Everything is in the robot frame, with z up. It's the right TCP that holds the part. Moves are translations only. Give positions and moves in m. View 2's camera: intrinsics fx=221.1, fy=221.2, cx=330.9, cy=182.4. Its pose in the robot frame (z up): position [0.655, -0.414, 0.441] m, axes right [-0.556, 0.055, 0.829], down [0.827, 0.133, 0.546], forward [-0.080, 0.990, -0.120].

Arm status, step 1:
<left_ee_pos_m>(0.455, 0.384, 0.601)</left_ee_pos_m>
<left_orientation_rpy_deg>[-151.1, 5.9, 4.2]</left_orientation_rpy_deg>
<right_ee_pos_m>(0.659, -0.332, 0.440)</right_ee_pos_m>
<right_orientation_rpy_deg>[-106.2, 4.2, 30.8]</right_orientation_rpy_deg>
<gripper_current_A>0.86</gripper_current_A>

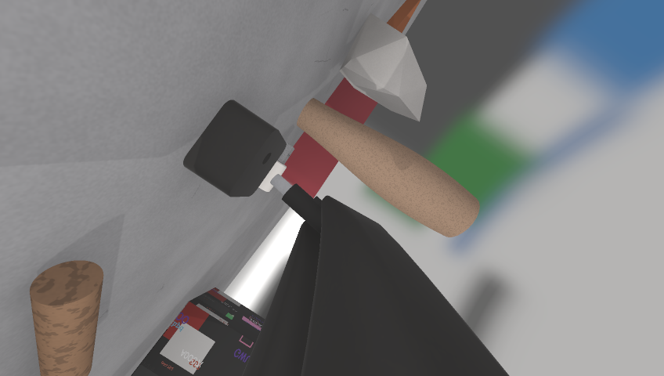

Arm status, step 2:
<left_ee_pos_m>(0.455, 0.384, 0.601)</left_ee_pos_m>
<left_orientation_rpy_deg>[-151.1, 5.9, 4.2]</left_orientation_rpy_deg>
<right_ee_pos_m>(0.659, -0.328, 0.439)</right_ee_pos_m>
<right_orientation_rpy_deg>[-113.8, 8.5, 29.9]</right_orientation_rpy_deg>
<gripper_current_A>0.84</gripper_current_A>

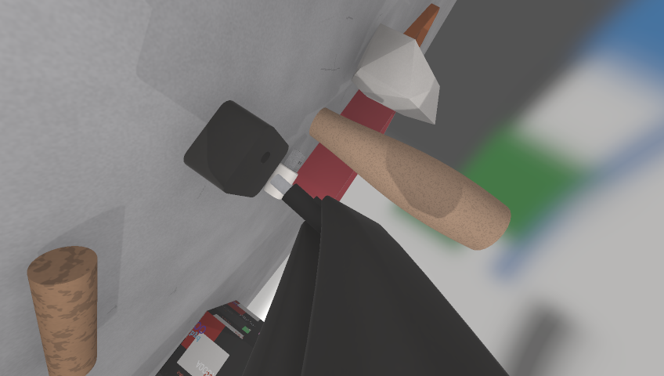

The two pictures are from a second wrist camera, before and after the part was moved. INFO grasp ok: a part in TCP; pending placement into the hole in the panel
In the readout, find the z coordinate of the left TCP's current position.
0.601 m
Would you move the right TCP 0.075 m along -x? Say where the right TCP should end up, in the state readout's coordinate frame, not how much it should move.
(0.584, -0.328, 0.439)
